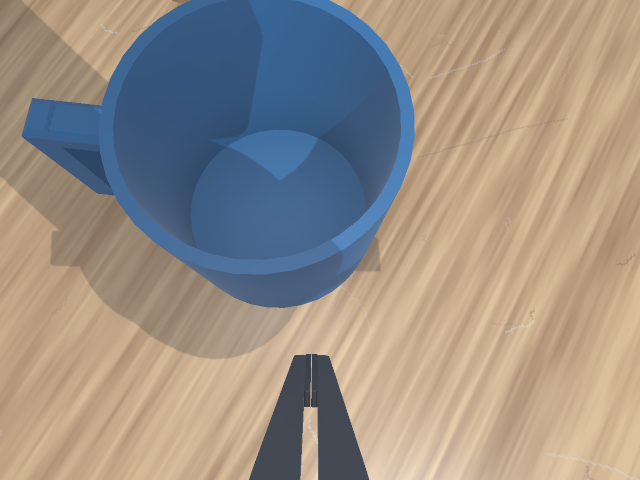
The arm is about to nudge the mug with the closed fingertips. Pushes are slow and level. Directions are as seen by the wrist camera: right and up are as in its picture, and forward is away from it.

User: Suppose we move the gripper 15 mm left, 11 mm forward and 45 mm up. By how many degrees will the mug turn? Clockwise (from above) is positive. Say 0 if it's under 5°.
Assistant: 0

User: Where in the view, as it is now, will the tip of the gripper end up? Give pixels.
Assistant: [264, 205]

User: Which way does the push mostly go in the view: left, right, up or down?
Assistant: up

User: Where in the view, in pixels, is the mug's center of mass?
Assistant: [255, 182]

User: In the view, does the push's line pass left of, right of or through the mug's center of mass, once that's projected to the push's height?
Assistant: Through it

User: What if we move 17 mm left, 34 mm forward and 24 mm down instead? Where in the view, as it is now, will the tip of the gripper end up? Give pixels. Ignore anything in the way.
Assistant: [266, 404]

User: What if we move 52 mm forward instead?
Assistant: [313, 327]

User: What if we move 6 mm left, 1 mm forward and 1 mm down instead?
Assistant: [292, 362]

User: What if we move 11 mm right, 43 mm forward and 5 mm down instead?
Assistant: [343, 345]

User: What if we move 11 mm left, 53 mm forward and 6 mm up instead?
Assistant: [287, 312]

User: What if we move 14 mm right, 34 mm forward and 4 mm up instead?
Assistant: [351, 326]
